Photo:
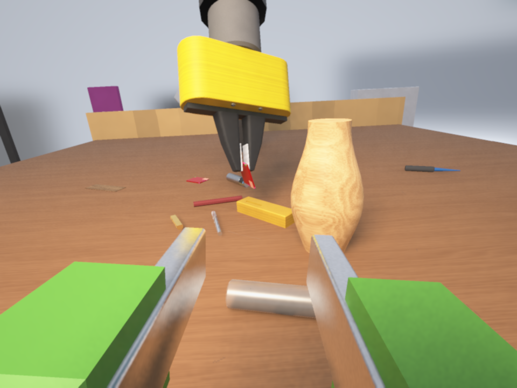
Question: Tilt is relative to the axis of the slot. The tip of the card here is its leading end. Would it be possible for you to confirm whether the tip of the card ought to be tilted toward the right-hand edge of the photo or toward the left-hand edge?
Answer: It ought to be tilted toward the left-hand edge.

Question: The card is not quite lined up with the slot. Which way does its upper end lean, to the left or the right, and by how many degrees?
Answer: To the left, 13°

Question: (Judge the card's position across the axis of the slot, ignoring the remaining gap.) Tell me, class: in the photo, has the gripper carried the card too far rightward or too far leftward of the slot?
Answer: It has carried it too far leftward.

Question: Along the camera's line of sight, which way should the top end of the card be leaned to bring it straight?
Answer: Away from the camera

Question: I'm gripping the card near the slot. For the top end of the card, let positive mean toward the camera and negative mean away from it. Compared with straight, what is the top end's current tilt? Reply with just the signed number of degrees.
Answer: 12

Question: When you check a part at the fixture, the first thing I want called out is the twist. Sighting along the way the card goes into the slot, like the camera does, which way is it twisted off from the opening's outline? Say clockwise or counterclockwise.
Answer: clockwise

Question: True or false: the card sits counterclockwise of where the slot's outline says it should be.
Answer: False.

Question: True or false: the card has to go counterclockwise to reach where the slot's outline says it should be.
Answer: True.
